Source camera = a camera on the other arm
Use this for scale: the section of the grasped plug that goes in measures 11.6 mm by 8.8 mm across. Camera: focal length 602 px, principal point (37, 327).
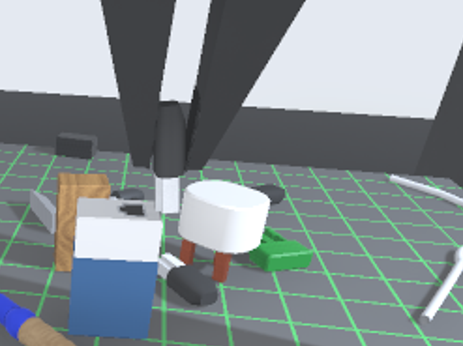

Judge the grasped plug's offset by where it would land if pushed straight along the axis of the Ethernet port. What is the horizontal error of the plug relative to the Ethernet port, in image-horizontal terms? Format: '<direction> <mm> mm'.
right 13.7 mm
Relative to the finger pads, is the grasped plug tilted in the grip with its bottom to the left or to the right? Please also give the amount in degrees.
Right, 8 degrees
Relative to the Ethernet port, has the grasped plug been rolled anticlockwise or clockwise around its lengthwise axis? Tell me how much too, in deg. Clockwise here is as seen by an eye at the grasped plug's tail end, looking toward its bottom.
Hard to tell from this view: somewhere between 11 degrees clockwise and 19 degrees anticlockwise. A closer look or another angle would help.
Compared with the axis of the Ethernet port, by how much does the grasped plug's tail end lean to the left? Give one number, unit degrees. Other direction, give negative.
8
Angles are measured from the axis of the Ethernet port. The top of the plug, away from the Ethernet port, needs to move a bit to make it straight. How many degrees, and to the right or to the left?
8° to the right
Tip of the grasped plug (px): (168, 208)
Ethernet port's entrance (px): (134, 210)
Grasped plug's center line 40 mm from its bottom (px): (168, 106)
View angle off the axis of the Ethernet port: 69 degrees
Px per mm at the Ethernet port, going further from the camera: 0.9
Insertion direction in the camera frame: [-0.03, 0.84, 0.54]
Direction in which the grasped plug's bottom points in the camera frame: [0.11, 0.85, 0.51]
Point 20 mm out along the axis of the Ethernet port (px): (140, 161)
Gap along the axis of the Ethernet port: 2.0 mm
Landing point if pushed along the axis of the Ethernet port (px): (168, 213)
